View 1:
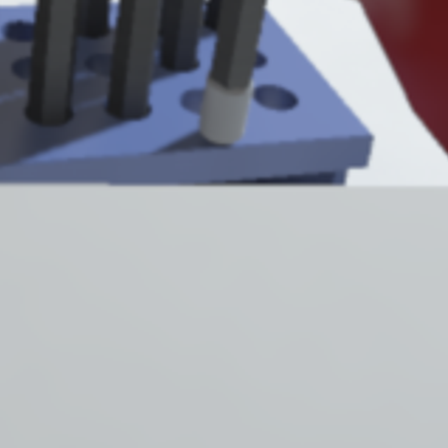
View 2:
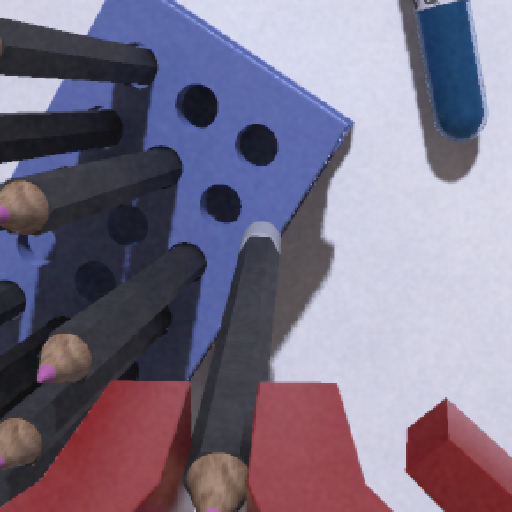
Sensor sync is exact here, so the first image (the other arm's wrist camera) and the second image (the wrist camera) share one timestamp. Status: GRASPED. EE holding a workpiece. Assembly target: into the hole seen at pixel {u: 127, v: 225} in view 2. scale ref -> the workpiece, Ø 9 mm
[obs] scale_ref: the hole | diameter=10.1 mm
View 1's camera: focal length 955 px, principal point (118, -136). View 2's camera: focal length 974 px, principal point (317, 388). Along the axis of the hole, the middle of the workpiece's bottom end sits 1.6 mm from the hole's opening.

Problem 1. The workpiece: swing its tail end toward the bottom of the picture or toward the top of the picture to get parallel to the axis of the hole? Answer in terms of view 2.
Up

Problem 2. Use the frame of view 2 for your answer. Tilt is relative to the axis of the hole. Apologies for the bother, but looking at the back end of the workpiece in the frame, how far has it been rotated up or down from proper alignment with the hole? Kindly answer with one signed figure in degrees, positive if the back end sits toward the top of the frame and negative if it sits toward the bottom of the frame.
-5°

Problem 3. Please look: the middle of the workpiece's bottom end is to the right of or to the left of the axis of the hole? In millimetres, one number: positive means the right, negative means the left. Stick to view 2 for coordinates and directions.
32.5

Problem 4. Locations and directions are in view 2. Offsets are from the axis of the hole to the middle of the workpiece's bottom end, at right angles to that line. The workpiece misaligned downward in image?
Yes

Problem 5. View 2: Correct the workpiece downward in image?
No

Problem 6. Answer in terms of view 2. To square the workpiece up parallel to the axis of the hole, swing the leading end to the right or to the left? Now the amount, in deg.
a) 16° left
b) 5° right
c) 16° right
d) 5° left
b

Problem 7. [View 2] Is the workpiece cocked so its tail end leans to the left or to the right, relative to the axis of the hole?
Right

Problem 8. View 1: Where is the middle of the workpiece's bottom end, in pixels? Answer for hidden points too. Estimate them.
(220, 131)

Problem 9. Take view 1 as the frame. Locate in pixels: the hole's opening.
(107, 64)

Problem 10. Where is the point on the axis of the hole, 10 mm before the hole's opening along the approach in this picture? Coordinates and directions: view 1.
(112, 24)

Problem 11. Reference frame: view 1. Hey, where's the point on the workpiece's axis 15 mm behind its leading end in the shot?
(232, 70)

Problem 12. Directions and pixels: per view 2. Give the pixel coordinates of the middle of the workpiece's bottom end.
(262, 239)

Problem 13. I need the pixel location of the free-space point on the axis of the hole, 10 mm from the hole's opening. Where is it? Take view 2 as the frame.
(116, 230)

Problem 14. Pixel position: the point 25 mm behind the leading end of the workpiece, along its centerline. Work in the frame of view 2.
(257, 266)

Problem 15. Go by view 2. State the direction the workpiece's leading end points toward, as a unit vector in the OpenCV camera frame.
[-0.01, -0.37, 0.93]

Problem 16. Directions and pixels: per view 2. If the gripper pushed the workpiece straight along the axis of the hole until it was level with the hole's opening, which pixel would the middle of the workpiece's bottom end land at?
(262, 238)

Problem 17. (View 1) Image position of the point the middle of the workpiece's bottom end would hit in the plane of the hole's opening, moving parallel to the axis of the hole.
(219, 138)

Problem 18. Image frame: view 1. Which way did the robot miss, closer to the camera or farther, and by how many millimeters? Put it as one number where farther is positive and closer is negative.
-21.2 mm

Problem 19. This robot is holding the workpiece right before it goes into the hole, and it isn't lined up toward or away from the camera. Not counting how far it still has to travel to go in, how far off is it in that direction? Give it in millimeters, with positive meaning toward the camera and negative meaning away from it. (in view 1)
+21.2 mm
